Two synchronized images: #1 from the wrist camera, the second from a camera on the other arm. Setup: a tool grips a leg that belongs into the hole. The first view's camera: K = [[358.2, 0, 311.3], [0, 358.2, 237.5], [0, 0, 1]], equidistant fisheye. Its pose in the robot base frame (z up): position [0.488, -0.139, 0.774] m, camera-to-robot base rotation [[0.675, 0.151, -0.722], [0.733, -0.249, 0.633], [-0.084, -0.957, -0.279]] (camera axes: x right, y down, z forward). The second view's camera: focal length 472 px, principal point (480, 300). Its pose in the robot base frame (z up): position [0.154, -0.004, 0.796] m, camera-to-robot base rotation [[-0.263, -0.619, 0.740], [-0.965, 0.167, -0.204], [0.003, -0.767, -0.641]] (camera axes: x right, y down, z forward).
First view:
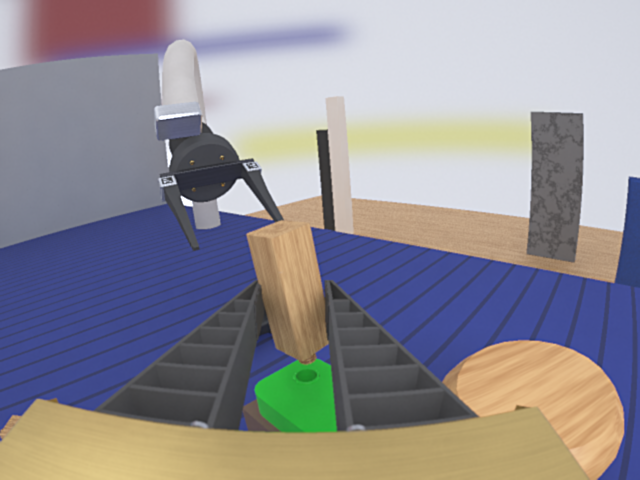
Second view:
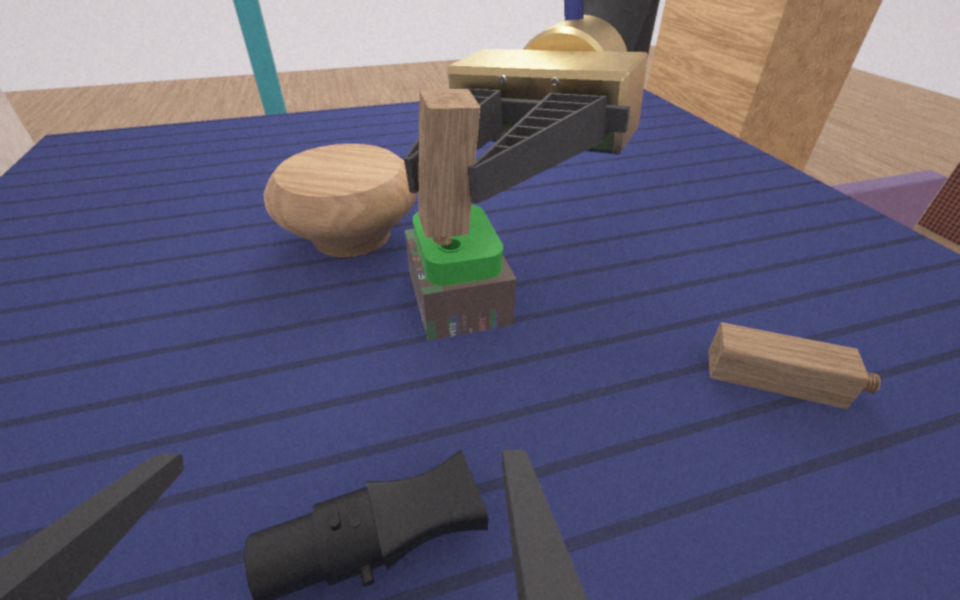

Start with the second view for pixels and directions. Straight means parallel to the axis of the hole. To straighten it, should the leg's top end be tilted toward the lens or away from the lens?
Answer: Away from the lens, 3 degrees.

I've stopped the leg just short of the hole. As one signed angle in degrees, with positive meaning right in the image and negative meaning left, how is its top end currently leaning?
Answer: 5°

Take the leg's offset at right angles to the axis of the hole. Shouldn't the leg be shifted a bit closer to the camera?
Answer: No

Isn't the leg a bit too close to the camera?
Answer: Yes
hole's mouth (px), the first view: (306, 375)
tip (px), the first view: (307, 359)
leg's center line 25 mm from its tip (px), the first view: (298, 320)
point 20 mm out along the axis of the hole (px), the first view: (302, 344)
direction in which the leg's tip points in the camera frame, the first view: [0.18, 0.94, 0.28]
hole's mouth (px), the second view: (450, 244)
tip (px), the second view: (442, 240)
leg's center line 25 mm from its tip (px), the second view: (444, 198)
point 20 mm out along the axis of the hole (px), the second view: (449, 211)
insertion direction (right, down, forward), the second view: [0.00, 0.77, 0.64]
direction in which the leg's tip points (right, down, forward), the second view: [-0.09, 0.74, 0.67]
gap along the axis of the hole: 5.9 mm
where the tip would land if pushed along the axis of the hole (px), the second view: (442, 249)
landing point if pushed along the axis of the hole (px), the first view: (308, 368)

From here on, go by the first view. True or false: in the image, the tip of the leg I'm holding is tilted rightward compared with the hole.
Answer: True

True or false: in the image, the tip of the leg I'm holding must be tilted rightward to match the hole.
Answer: False
